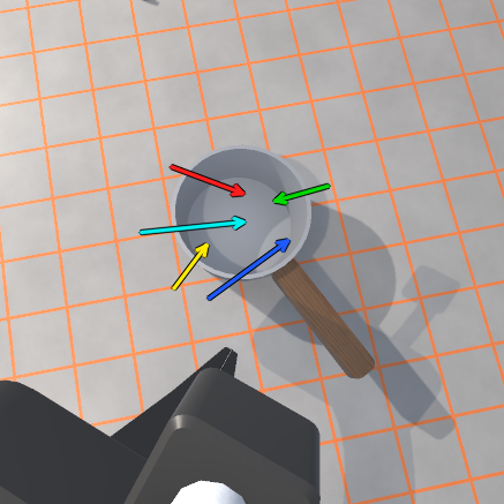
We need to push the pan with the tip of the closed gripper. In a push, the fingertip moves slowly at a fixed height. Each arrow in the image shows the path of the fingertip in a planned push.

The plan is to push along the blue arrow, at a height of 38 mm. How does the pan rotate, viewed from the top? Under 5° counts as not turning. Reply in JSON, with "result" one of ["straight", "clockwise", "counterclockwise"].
{"result": "counterclockwise"}

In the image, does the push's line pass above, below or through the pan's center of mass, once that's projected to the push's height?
Below it

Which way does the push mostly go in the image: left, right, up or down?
right

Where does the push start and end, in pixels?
From [209, 298] to [287, 241]
